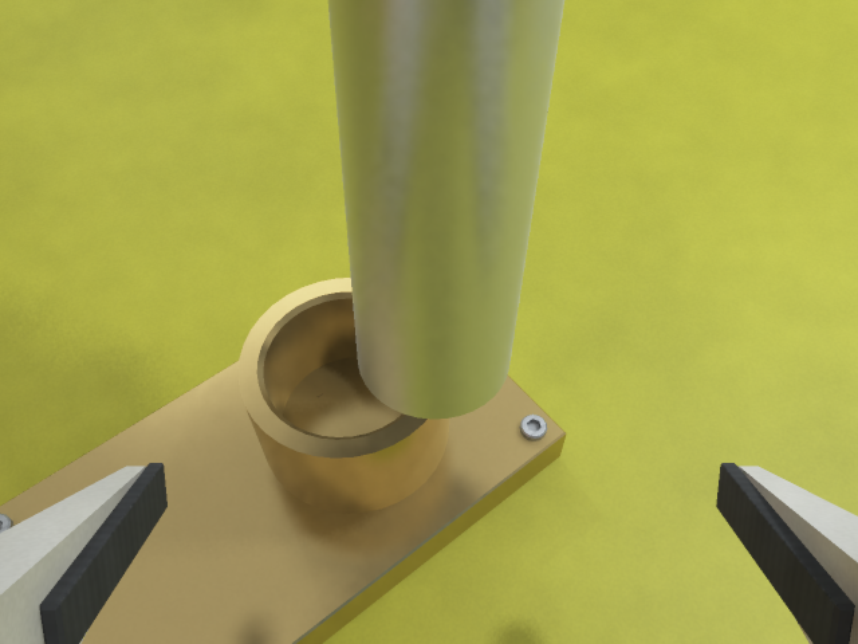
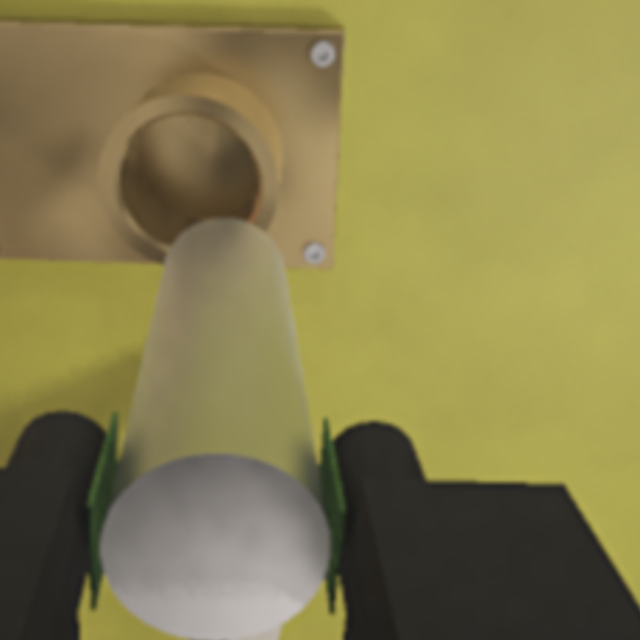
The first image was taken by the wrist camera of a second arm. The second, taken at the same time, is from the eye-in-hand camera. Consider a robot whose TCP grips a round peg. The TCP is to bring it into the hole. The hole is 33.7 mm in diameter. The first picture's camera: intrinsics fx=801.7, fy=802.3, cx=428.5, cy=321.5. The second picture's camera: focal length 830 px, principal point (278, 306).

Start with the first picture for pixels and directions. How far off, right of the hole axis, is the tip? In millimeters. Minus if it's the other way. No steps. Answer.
17
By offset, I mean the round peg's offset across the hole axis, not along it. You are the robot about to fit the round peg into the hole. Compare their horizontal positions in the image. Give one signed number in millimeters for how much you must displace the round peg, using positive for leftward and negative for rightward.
+17 mm
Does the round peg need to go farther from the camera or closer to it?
Farther from the camera, by 9 mm.
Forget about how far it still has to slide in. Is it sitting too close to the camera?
Yes
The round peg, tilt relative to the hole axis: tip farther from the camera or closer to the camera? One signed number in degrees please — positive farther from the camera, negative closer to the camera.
-5
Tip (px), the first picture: (433, 355)
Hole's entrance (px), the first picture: (344, 361)
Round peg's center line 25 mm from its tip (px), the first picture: (437, 259)
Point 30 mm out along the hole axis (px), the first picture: (328, 268)
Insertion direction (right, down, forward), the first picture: [0.01, 0.58, 0.82]
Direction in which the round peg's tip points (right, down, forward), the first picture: [-0.02, 0.65, 0.76]
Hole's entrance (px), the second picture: (188, 186)
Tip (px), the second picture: (224, 276)
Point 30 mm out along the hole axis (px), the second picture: (169, 230)
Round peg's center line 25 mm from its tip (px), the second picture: (223, 317)
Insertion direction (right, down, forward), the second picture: [0.03, -0.43, 0.90]
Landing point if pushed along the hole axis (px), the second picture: (229, 254)
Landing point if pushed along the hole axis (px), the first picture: (434, 392)
